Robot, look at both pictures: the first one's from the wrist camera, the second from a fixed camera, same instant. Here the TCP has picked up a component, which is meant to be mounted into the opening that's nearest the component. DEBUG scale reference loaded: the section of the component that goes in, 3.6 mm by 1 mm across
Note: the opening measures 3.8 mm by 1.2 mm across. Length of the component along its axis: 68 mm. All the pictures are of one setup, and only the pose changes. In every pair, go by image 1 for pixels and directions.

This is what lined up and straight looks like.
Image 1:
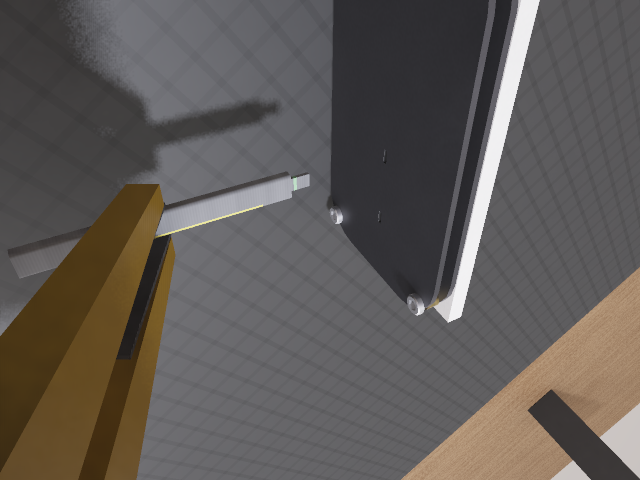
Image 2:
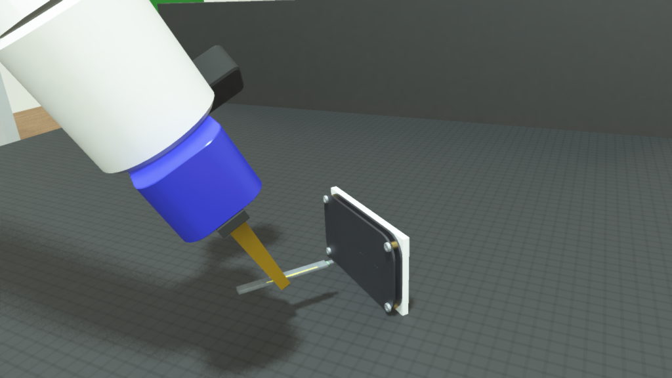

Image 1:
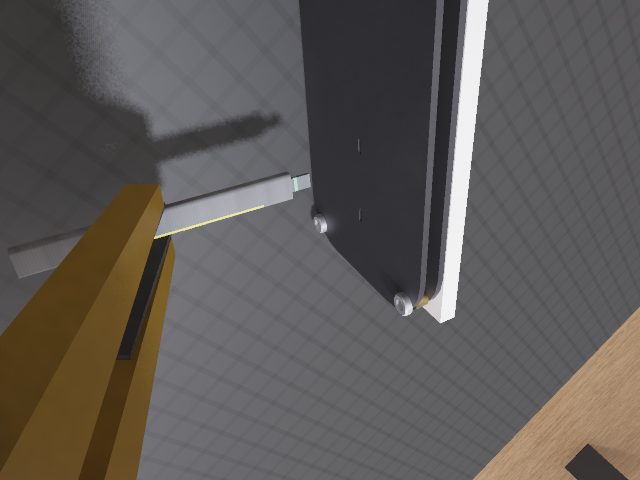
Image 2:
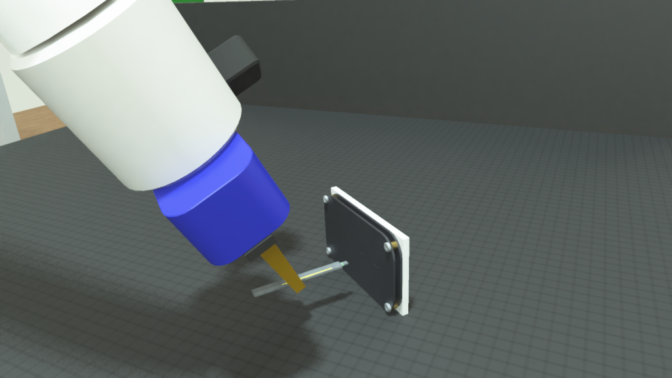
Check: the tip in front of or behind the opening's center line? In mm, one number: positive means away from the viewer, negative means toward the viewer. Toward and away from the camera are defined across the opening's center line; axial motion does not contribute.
3

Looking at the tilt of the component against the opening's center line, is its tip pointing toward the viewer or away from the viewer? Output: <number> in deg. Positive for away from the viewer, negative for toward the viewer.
-1

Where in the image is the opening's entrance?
(359, 146)

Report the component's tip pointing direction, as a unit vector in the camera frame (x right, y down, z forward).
[0.89, -0.29, 0.34]

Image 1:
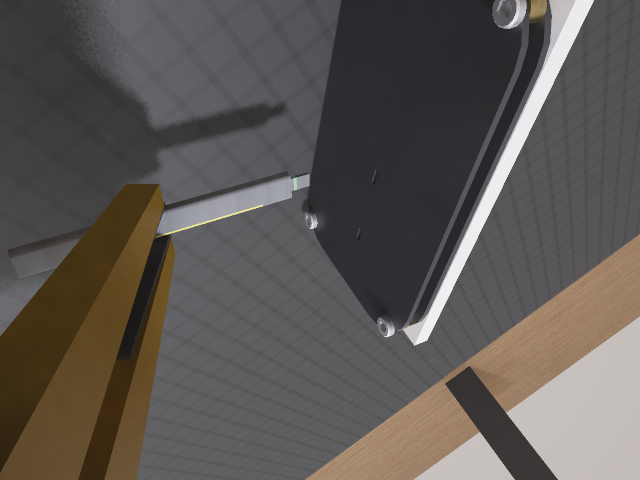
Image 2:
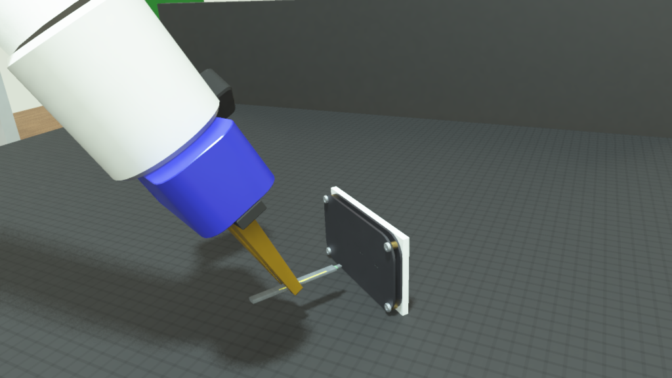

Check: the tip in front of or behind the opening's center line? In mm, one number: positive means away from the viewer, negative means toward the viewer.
4

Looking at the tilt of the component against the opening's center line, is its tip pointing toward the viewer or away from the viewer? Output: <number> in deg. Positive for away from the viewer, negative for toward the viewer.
-4

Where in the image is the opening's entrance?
(374, 177)

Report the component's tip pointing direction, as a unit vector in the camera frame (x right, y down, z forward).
[0.89, -0.30, 0.35]

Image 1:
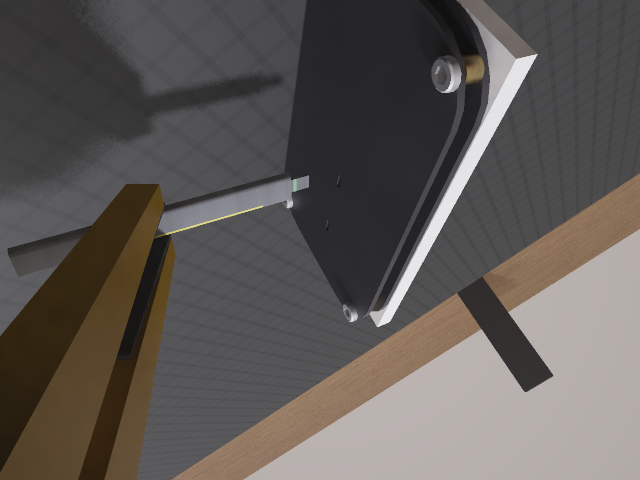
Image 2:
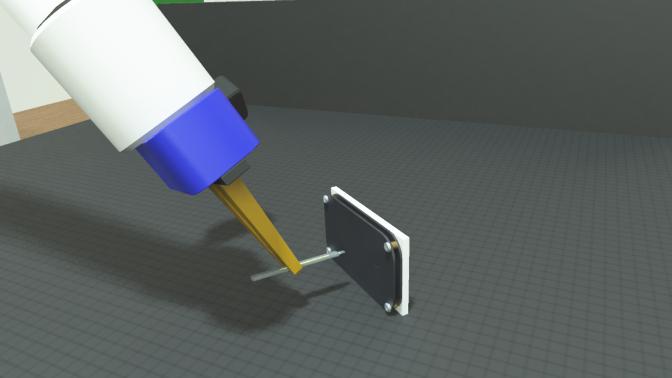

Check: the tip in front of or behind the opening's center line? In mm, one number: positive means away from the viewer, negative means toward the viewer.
-6

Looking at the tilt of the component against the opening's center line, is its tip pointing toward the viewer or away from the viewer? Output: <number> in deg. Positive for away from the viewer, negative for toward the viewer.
0

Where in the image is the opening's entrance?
(339, 182)

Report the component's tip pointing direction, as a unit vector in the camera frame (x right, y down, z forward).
[0.89, -0.29, 0.36]

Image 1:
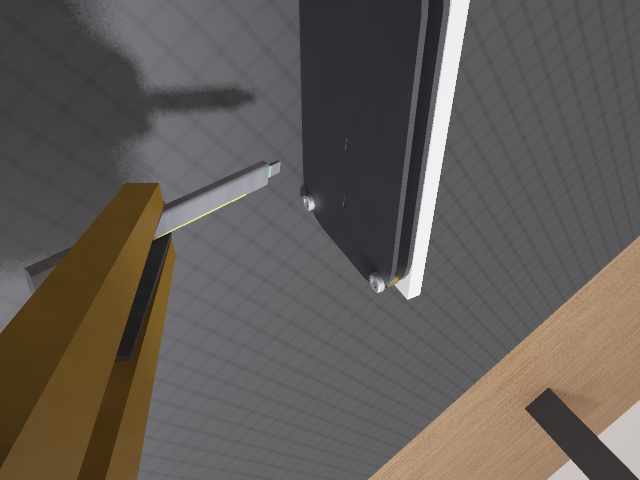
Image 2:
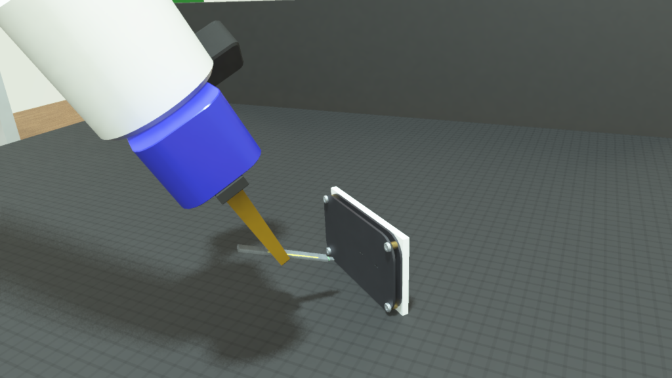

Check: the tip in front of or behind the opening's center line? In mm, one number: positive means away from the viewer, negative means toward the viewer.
-1

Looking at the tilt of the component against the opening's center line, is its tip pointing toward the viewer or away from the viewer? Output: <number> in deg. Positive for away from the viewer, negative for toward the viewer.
21

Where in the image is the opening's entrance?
(346, 145)

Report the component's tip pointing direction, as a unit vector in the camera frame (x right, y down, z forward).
[0.66, -0.42, 0.63]
